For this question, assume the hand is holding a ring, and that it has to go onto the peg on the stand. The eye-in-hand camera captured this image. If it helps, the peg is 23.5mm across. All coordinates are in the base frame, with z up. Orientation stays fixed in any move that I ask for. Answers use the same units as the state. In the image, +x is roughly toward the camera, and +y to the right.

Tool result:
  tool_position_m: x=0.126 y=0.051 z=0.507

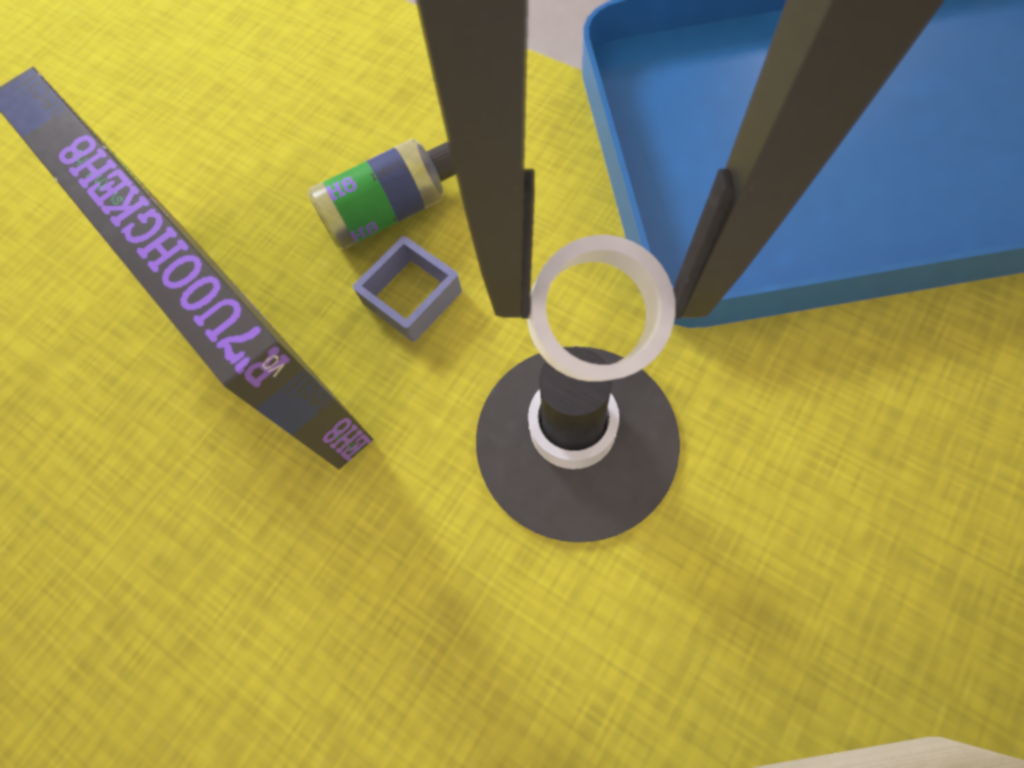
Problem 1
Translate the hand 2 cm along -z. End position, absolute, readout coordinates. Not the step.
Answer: x=0.126 y=0.051 z=0.487
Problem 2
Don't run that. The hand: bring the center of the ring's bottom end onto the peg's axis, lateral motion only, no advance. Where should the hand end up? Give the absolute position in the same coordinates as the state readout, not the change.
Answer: x=0.126 y=0.047 z=0.507
